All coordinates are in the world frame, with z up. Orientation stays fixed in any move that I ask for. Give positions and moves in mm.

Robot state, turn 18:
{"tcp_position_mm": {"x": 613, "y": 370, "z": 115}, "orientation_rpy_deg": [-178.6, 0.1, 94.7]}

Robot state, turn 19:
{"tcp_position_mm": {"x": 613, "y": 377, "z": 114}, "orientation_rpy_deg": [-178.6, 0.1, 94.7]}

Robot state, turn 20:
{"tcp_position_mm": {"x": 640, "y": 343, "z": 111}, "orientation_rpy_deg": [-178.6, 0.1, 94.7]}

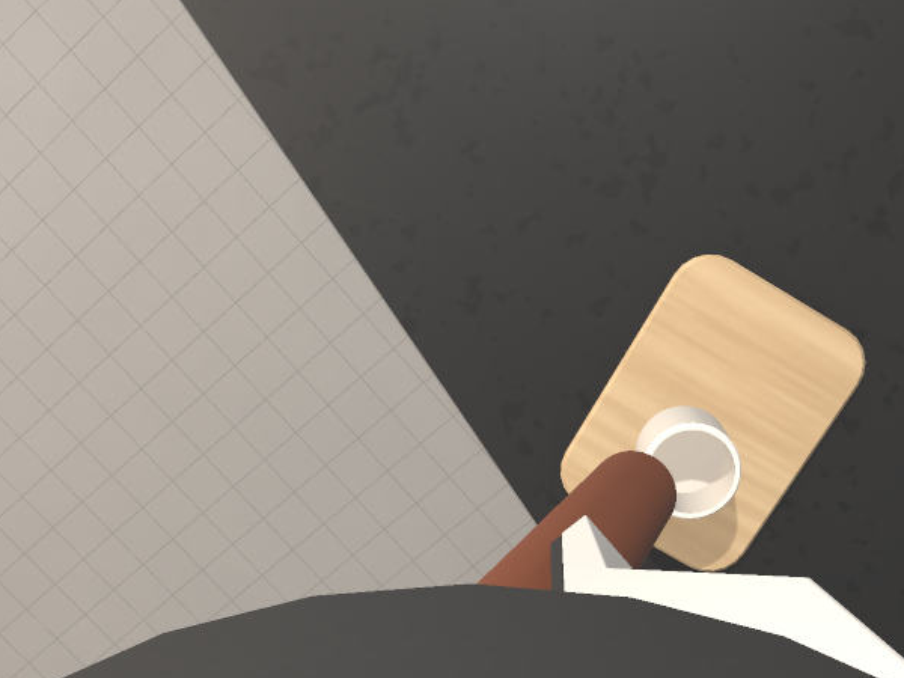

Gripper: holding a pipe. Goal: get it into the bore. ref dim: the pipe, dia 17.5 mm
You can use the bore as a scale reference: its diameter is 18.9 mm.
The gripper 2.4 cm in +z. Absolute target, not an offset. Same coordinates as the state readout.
{"x": 640, "y": 343, "z": 135}
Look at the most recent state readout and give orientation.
[-178.6, 0.1, 94.7]
